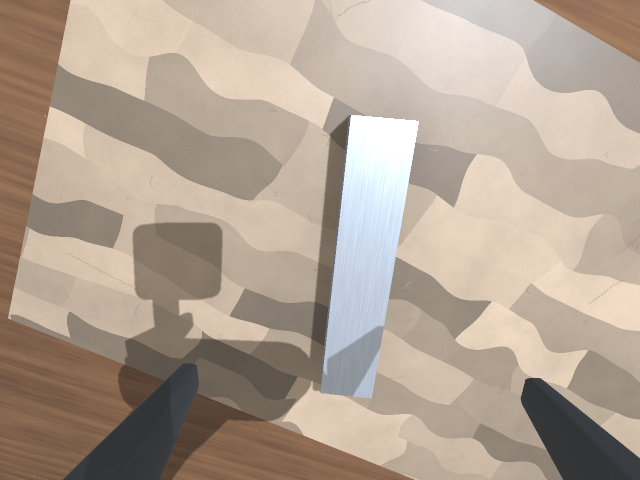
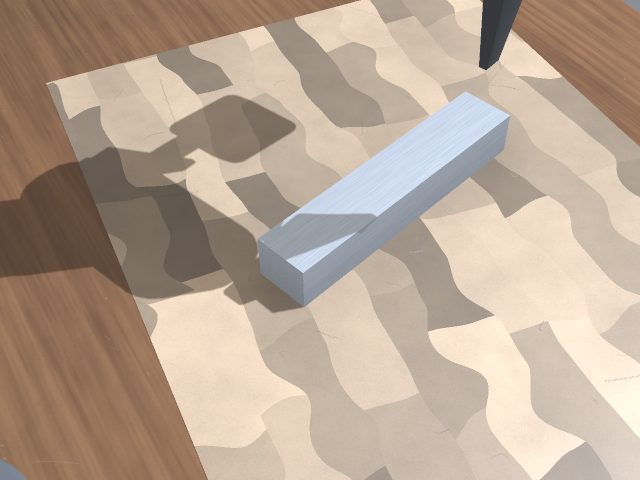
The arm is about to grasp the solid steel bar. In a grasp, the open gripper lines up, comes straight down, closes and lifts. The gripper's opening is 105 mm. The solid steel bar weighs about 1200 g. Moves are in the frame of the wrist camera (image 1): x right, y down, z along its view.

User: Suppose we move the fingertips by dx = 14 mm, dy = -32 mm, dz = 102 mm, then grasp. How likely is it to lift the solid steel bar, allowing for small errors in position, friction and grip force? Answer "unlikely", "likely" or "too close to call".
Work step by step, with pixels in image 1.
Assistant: Open fingertips: [277, 260] and [448, 266]
Their height above the table: 11 mm
Way in: clear.
The fingers overlap it by 16 mm from their tips.
Width at the pads: 34 mm
Once gripped, the pads press on it head-on.
Weight: about 1200 g
Center of mass: [361, 267], 1 mm horizontally from the middle of where it's gripped
The pads can hold that.
Answer: likely

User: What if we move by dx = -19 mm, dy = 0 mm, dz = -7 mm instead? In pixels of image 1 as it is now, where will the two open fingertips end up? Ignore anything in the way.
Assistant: [128, 384] and [473, 399]

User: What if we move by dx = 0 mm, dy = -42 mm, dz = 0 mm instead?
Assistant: [198, 246] and [522, 256]
